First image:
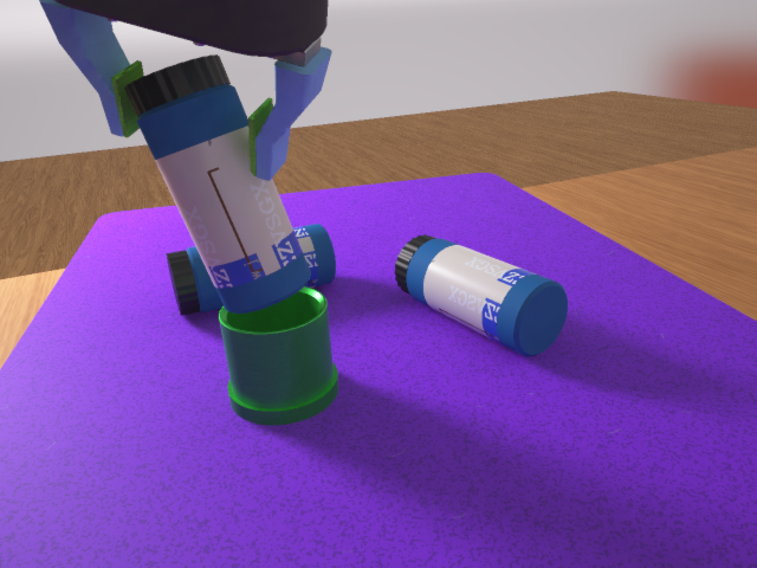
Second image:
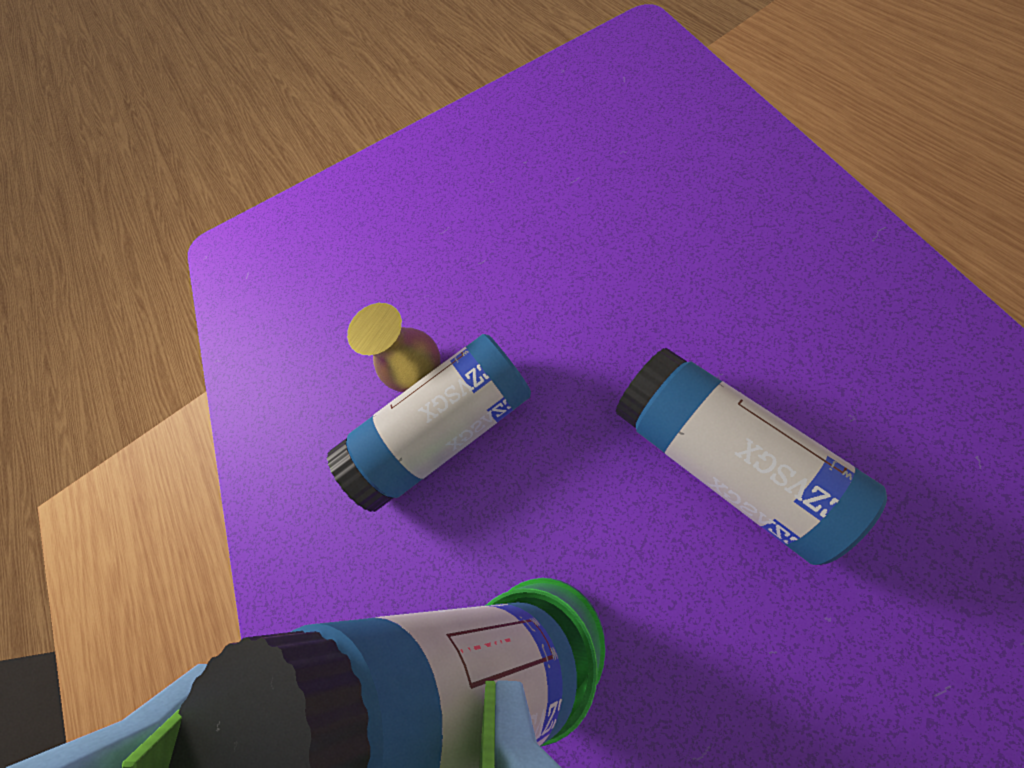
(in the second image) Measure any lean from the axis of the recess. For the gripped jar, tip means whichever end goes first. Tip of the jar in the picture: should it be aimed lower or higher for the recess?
higher
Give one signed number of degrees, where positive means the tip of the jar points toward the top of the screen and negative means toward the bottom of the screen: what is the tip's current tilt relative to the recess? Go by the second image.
-2
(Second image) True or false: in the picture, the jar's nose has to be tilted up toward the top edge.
True
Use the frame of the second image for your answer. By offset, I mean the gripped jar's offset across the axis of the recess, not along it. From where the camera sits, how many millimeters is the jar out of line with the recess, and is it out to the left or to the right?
0.6 mm, to the left
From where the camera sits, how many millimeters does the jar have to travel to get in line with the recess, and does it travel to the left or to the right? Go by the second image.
0.6 mm, to the right
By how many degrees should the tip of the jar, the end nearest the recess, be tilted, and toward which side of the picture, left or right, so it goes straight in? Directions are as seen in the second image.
17° to the left
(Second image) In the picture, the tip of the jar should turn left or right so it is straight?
left
